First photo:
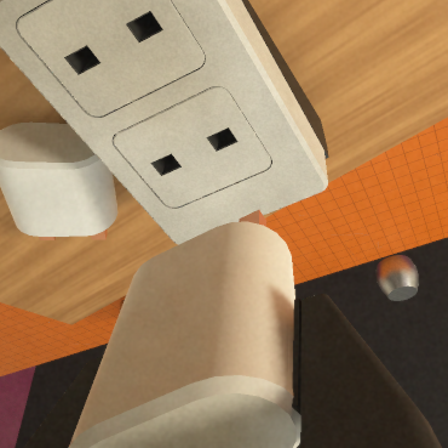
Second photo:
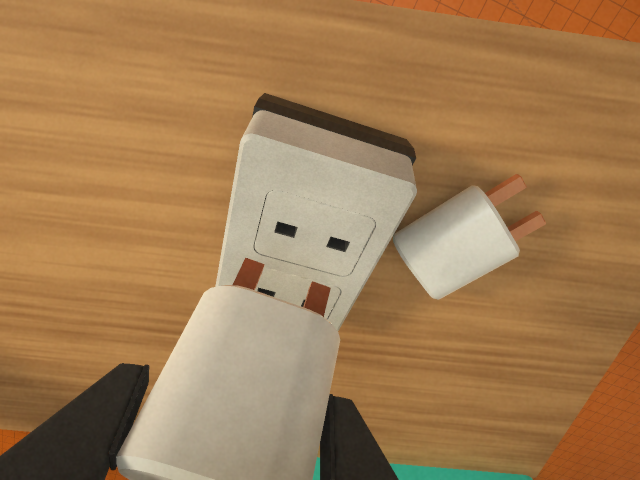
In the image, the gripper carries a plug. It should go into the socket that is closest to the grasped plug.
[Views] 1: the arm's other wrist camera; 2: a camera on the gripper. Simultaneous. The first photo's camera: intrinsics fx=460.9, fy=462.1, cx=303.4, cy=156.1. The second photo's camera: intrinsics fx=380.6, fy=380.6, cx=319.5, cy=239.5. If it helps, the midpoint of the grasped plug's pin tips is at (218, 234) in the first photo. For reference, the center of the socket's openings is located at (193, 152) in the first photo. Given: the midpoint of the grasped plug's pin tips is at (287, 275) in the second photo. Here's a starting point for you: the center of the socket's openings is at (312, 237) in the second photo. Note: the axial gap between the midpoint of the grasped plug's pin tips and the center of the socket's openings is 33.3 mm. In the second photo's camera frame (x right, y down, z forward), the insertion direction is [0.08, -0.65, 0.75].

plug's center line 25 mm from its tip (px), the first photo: (208, 297)
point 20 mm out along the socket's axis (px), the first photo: (182, 189)
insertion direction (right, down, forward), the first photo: [-0.03, -0.55, 0.83]
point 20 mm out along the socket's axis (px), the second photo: (306, 272)
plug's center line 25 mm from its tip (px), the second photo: (262, 344)
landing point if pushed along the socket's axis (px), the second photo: (300, 212)
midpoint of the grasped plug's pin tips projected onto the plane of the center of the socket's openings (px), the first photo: (230, 166)

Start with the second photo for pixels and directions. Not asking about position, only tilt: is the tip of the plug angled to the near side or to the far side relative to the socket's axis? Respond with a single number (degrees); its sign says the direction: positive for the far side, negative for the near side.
-5

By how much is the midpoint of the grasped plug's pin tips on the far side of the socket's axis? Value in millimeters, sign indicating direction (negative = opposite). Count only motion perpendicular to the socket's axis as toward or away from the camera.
-11.4

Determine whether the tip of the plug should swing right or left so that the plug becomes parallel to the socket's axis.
left

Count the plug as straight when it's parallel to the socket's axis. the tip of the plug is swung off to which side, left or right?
right

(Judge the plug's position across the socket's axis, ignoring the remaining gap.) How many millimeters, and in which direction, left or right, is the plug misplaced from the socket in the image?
6.3 mm, left

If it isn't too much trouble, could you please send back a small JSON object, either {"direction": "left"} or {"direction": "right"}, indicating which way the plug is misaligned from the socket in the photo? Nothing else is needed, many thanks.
{"direction": "left"}

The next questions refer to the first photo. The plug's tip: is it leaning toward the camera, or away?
away

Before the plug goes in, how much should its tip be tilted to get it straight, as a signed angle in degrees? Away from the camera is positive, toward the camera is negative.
-8°

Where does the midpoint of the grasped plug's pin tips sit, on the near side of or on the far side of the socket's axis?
far side

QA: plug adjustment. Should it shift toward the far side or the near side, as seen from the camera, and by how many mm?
Near side, 2.4 mm
